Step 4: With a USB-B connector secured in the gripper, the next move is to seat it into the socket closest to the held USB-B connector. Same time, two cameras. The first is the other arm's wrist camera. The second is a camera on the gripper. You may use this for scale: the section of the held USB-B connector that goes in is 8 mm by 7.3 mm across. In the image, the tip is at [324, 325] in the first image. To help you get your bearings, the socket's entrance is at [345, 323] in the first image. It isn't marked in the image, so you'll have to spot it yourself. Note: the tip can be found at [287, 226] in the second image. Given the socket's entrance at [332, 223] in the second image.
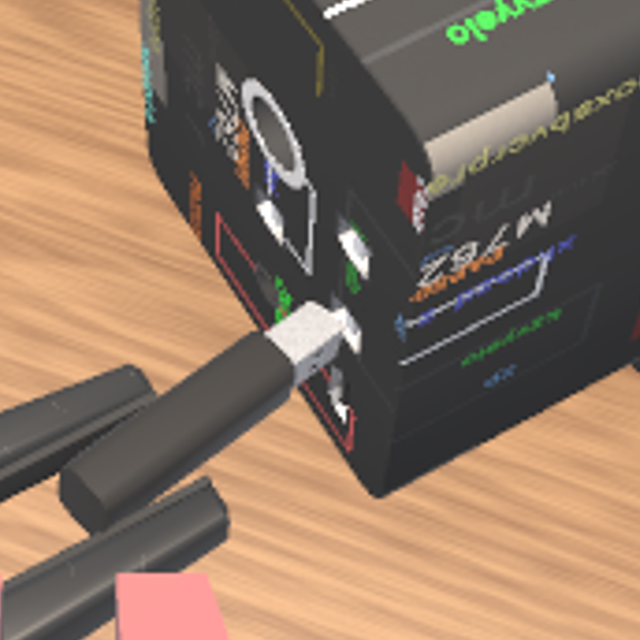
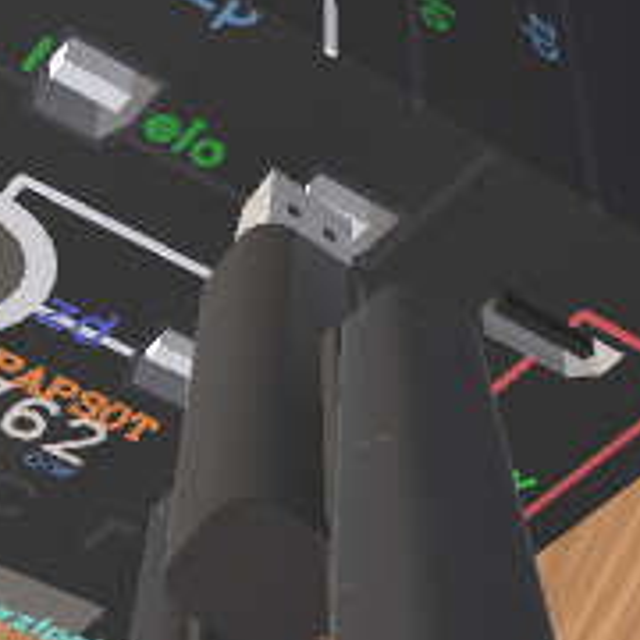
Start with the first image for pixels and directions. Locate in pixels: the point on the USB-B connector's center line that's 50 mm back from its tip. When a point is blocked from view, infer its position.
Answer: [87, 499]
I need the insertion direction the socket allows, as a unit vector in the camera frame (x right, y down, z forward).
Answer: [0.89, -0.41, 0.21]
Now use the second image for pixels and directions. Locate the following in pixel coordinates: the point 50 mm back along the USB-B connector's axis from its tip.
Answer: [263, 569]
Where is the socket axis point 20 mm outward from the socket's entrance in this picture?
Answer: [338, 395]
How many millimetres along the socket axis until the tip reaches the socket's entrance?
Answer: 4.9 mm
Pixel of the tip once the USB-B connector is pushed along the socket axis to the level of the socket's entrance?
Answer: [287, 187]
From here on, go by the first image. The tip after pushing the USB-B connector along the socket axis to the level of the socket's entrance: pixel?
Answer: [351, 311]
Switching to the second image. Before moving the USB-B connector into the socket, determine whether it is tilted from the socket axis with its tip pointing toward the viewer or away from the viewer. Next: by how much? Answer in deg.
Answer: away, 18.1°
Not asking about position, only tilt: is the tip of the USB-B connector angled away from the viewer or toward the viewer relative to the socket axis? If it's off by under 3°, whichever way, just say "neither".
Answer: away
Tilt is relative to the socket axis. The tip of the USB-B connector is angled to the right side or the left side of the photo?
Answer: It is angled to the right side.
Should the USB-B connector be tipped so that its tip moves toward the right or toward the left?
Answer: Its tip should move toward the left.
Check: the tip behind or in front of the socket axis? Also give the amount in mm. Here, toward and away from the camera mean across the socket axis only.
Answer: in front, 4.3 mm
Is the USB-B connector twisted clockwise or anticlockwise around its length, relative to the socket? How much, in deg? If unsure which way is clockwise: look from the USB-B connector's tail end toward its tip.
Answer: anticlockwise, 1.2°
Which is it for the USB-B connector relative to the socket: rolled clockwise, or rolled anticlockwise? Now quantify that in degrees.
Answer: anticlockwise, 1.2°
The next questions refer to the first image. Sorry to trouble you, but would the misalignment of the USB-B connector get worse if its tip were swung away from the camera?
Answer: Yes
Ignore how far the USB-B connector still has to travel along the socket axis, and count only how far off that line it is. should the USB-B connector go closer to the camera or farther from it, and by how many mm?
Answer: farther from the camera, 5.6 mm
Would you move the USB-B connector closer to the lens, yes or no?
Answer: No
